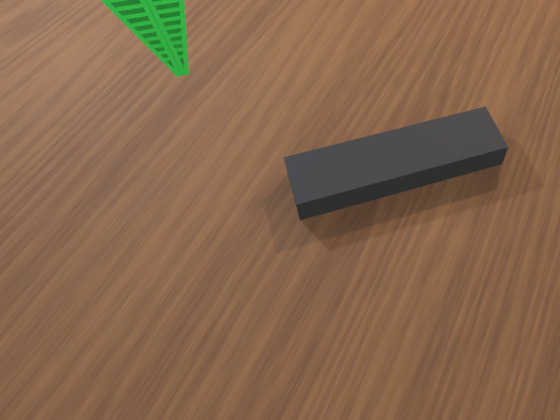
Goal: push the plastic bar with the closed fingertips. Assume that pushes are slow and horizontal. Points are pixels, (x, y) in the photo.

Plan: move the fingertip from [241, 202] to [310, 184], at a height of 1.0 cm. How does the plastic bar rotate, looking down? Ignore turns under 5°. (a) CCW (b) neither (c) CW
b
